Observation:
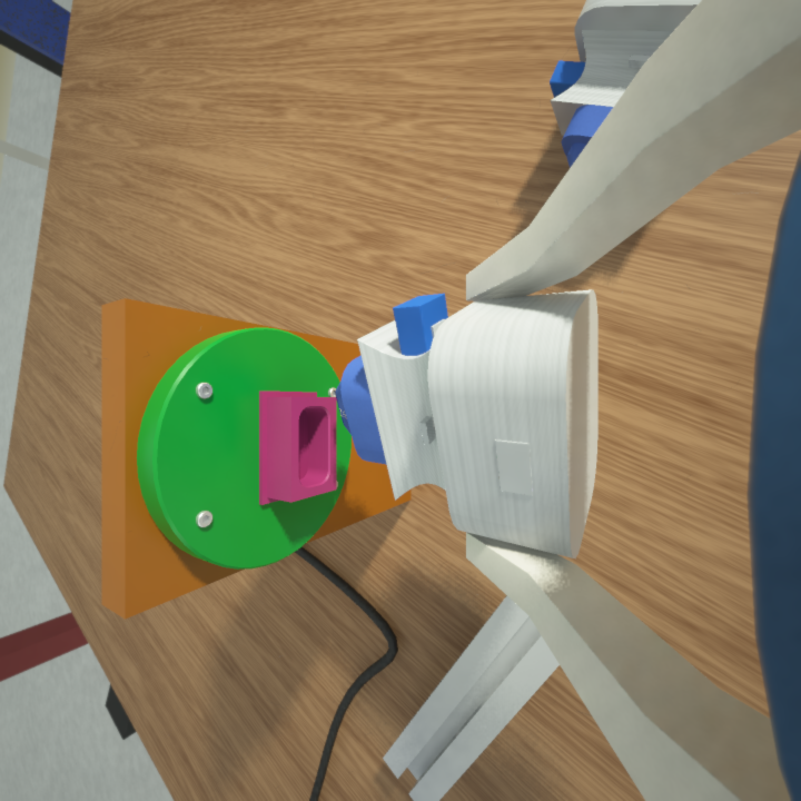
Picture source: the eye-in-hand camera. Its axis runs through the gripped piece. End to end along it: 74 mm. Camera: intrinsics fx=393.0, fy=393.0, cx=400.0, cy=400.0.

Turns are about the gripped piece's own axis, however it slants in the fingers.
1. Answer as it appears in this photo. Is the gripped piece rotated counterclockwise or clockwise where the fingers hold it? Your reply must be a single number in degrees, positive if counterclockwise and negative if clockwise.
25
